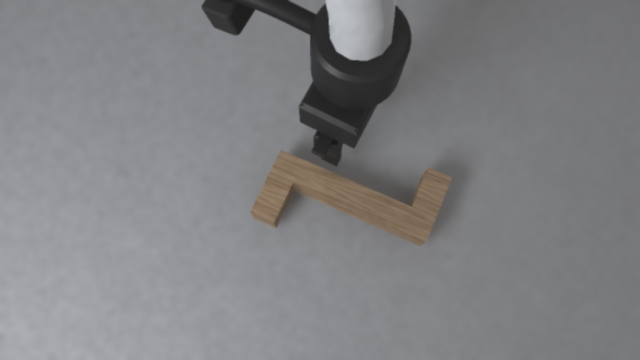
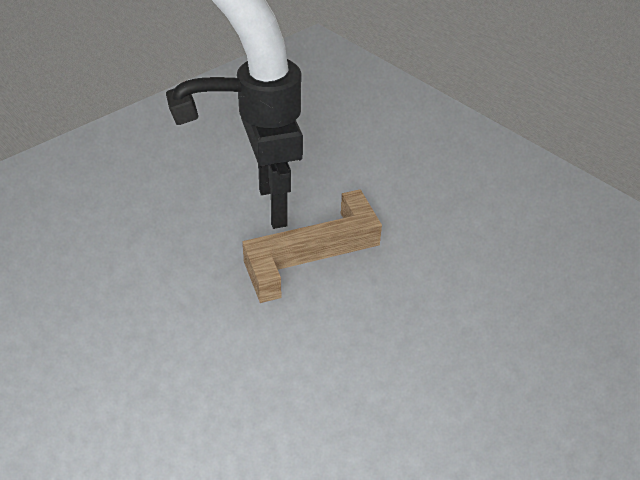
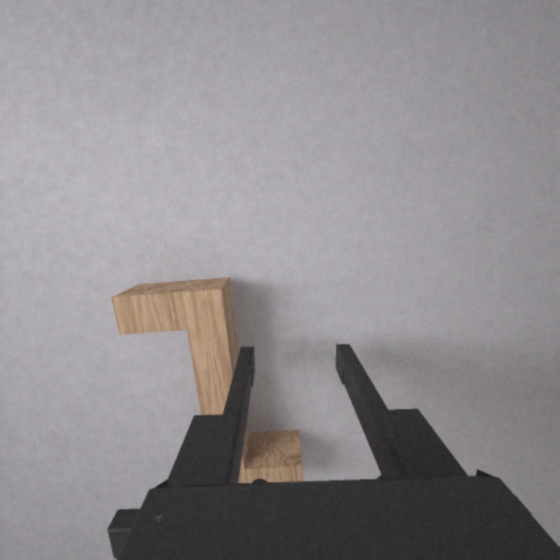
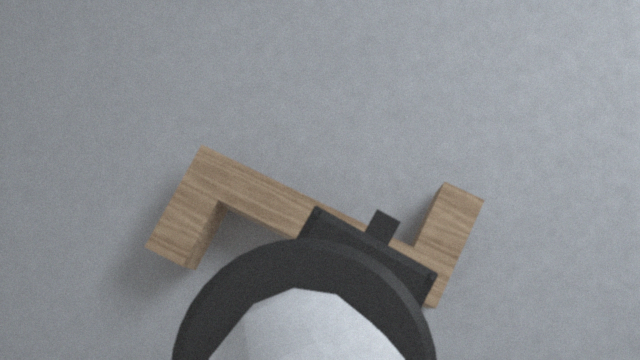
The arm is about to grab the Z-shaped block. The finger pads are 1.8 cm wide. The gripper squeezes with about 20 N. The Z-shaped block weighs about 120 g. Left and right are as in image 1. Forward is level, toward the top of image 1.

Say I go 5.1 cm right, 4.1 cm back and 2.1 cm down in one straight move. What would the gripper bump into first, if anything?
The Z-shaped block
